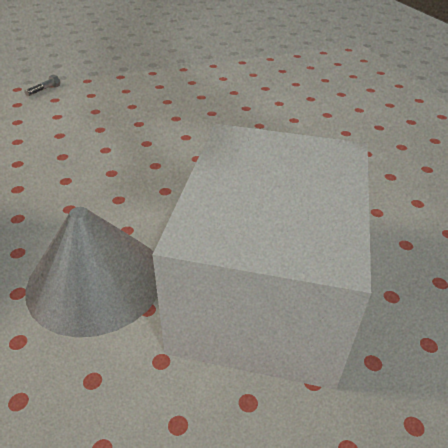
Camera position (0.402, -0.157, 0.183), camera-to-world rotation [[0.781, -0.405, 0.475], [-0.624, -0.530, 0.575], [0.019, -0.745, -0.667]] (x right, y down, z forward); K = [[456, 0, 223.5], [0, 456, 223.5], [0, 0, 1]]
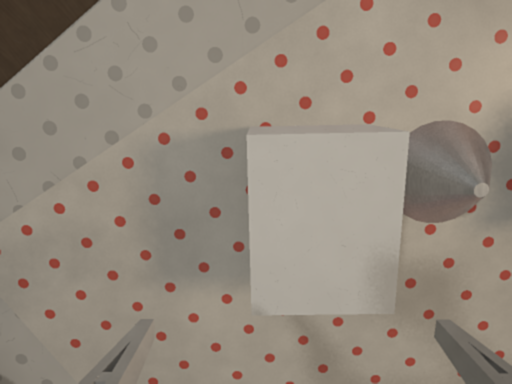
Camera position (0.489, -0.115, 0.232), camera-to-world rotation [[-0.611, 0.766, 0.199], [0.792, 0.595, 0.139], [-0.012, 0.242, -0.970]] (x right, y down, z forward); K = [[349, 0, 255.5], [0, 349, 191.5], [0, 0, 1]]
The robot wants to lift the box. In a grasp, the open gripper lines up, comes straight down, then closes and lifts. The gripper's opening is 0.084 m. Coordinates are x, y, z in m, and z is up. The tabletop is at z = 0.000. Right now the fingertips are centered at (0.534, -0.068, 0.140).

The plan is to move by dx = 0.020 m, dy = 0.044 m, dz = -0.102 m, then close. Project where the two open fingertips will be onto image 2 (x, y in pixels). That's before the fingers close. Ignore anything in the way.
(244, 285) and (382, 285)

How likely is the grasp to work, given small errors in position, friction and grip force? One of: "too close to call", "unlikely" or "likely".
likely

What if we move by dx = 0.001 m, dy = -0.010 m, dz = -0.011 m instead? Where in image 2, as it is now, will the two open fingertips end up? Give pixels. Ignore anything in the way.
(138, 291) and (394, 291)

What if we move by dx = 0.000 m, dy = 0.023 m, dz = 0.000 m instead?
(216, 367) and (489, 369)

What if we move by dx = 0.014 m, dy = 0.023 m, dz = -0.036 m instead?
(208, 327) and (410, 328)

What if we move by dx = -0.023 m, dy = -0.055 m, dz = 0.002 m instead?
(25, 155) and (348, 154)

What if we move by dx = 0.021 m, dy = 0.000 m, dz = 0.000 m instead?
(118, 372) and (387, 374)
